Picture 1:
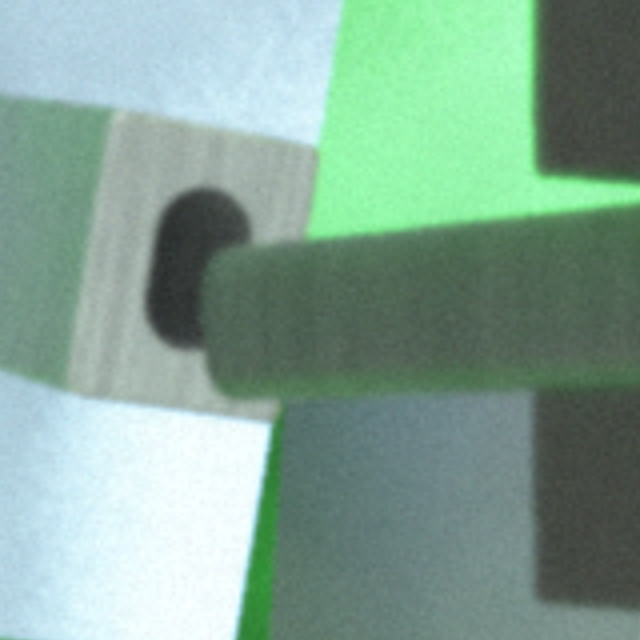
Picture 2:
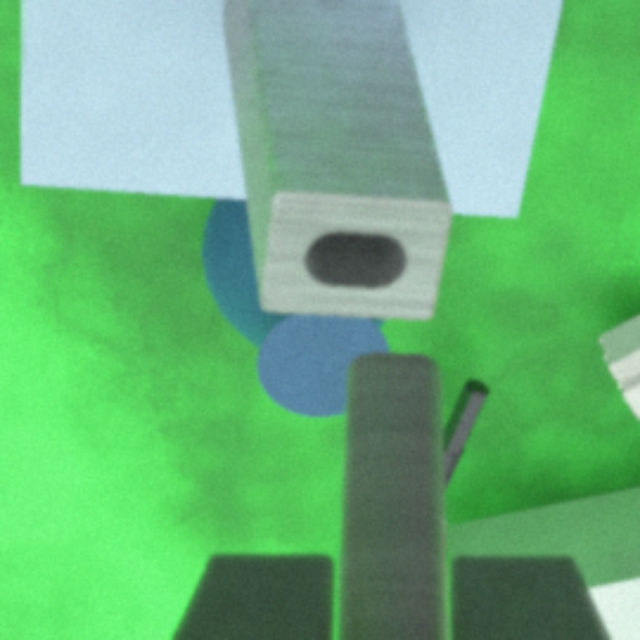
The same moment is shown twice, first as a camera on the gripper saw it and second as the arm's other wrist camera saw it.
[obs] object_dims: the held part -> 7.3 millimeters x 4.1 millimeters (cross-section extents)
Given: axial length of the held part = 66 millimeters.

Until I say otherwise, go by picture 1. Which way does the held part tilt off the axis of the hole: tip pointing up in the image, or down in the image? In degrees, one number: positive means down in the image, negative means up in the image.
8
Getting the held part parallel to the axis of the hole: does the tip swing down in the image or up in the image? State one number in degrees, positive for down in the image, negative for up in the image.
-8
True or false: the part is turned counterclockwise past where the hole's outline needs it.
True
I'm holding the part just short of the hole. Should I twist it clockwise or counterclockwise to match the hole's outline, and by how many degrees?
Clockwise, 8 degrees.
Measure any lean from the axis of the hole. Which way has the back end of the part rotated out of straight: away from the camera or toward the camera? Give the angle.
Away from the camera, 4°
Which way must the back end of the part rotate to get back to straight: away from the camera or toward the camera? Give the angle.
Toward the camera, 4°
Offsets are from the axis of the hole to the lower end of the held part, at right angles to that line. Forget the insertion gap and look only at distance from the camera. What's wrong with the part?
Too close to the camera.
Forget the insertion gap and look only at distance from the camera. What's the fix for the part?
Move it away from the camera.
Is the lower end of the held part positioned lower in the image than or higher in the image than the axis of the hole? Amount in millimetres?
Lower, 2.0 mm
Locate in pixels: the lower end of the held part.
[243, 324]
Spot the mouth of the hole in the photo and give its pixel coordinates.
[198, 269]
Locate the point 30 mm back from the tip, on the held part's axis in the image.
[574, 300]
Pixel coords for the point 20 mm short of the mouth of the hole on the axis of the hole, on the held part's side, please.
[349, 305]
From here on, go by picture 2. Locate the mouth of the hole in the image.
[356, 260]
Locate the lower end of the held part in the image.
[394, 376]
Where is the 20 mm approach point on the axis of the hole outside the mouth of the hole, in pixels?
[385, 410]
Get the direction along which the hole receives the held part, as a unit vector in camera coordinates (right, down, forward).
[-0.13, -0.70, 0.71]
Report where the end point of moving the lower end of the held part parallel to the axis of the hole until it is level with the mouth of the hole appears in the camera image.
[375, 283]
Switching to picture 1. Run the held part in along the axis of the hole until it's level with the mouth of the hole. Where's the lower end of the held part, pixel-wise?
[153, 300]
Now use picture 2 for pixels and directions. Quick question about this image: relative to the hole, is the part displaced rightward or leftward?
It's displaced rightward.
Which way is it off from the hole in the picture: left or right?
Right
